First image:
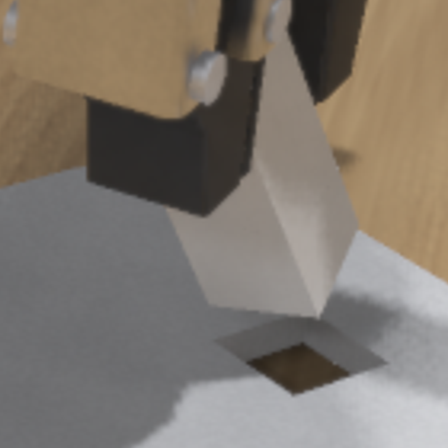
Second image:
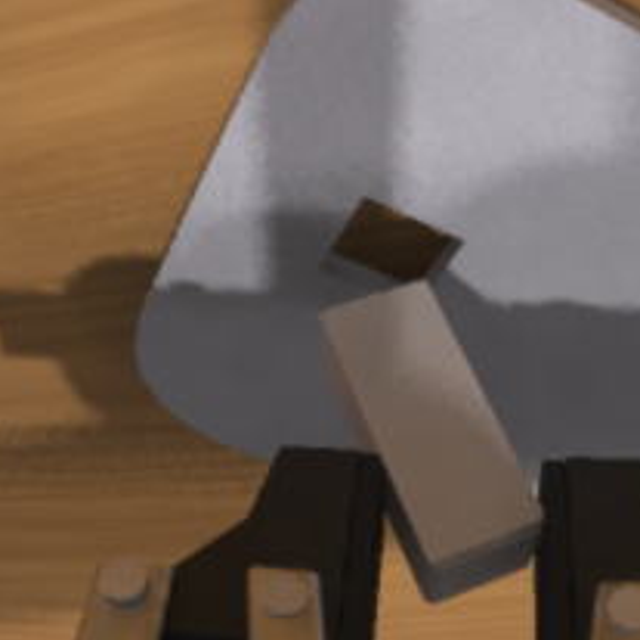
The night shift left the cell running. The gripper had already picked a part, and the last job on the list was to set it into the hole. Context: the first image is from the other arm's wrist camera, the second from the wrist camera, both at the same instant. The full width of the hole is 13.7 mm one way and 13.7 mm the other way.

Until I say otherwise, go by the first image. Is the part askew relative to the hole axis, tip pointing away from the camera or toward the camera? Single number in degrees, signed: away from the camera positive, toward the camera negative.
22

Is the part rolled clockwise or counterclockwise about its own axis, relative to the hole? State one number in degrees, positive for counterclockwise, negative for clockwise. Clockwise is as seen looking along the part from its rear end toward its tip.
27

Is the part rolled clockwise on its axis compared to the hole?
no

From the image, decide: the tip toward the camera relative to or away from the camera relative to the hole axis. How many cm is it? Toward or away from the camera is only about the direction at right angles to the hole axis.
away, 0.25 cm

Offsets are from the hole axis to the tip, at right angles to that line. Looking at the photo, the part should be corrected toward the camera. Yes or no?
Yes
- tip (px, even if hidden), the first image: (286, 270)
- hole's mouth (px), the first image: (300, 351)
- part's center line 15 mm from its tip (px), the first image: (248, 177)
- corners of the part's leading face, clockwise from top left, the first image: (257, 226), (351, 235), (316, 316), (221, 305)
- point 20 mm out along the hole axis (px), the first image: (321, 186)
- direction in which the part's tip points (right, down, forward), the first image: [0.34, 0.61, 0.72]
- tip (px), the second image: (371, 322)
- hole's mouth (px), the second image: (390, 256)
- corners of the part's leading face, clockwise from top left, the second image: (325, 310), (416, 281), (413, 333), (329, 360)
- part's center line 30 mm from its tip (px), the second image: (474, 542)
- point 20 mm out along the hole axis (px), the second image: (373, 377)
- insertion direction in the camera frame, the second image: [0.06, -0.63, 0.77]
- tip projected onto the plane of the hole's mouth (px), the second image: (378, 275)
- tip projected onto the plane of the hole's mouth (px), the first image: (278, 337)

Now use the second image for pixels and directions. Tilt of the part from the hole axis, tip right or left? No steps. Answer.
left
